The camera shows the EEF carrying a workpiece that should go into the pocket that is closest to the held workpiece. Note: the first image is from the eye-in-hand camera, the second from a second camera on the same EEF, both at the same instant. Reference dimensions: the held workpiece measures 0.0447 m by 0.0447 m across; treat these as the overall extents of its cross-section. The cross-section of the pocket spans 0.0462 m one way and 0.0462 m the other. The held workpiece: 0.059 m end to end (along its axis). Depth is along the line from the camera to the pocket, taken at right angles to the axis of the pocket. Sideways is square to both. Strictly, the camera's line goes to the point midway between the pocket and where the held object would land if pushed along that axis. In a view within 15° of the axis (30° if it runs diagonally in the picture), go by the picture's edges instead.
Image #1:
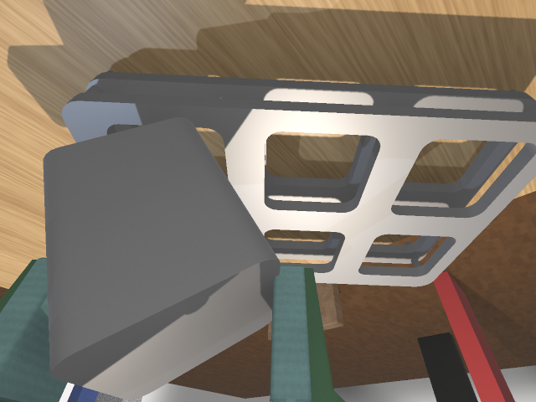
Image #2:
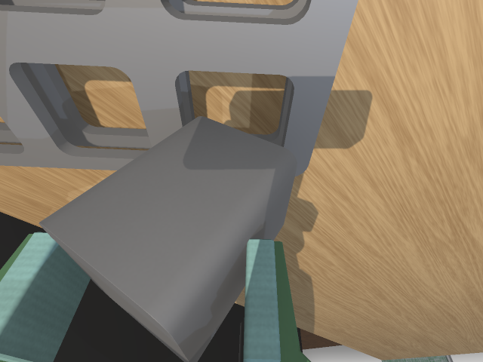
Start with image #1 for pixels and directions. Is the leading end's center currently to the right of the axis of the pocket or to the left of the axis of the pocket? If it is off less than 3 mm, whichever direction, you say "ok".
Left
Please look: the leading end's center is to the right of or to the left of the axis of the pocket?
Left
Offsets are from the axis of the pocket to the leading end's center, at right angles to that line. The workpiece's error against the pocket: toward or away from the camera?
Toward
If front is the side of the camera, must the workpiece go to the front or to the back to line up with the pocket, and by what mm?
To the back, 8.2 mm.
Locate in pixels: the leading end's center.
x=143, y=182
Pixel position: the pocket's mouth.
x=175, y=171
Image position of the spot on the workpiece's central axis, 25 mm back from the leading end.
x=161, y=233
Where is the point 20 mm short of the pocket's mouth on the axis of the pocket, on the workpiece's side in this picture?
x=161, y=205
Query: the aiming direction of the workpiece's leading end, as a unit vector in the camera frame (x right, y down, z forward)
[-0.49, -0.66, 0.57]
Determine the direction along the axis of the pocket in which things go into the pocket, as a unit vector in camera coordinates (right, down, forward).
[0.02, -0.72, 0.69]
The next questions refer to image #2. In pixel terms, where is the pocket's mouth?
x=234, y=124
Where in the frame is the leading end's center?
x=240, y=176
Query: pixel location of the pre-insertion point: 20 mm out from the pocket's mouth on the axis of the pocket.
x=231, y=155
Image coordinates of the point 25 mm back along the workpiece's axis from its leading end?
x=202, y=216
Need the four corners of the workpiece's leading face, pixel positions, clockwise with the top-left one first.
x=193, y=112, x=300, y=153, x=282, y=231, x=203, y=190
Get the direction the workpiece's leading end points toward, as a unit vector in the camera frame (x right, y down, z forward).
[0.53, -0.58, 0.62]
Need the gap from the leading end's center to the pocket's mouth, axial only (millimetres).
19.6 mm
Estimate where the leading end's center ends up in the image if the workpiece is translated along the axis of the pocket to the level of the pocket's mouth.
x=242, y=145
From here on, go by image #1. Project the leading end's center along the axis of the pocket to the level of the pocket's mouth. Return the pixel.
x=160, y=150
